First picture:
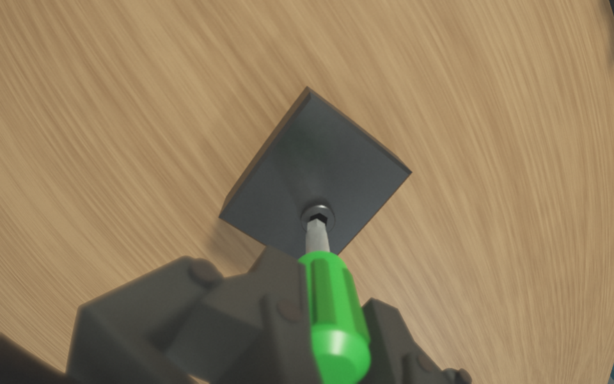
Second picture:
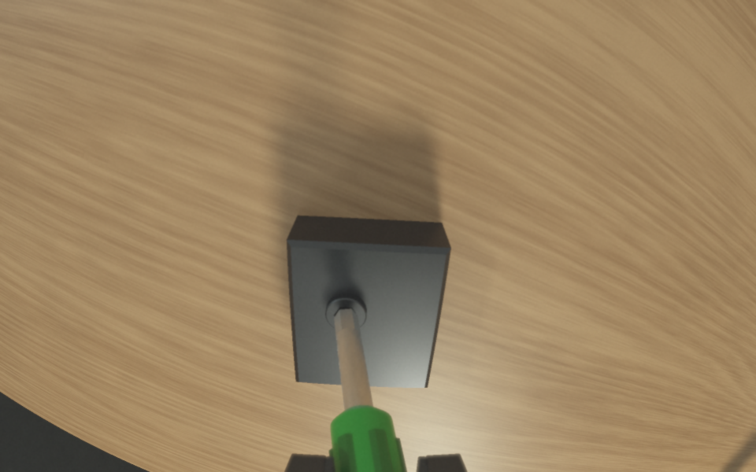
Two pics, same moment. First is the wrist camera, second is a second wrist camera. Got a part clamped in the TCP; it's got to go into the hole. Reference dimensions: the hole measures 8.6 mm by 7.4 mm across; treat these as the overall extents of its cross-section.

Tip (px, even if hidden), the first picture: (315, 227)
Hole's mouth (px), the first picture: (318, 221)
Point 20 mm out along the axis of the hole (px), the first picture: (322, 247)
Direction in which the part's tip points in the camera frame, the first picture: [0.00, -0.23, 0.97]
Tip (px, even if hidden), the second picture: (345, 315)
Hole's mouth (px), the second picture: (345, 315)
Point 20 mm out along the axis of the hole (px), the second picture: (342, 353)
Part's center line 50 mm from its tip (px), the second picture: (364, 443)
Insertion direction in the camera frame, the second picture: [0.00, -0.43, 0.90]
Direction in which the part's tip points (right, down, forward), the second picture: [-0.15, -0.53, 0.83]
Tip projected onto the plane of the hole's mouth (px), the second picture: (346, 311)
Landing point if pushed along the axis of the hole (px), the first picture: (315, 224)
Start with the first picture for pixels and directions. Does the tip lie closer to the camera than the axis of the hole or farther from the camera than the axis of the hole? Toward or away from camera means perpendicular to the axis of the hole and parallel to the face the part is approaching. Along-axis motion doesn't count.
Farther
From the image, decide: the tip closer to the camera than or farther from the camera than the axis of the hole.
Farther
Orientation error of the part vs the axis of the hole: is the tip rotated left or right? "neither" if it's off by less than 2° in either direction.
neither
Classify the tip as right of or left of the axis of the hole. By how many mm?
Left, 1.4 mm
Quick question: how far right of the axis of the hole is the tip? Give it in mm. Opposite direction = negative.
-1.4
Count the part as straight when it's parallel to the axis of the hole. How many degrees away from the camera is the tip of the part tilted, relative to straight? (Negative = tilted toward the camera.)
11°
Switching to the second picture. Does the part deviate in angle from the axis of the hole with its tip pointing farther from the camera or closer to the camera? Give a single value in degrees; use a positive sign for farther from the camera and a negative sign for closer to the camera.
-6
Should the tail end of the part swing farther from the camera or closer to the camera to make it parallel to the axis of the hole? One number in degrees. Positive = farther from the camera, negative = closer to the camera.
-6
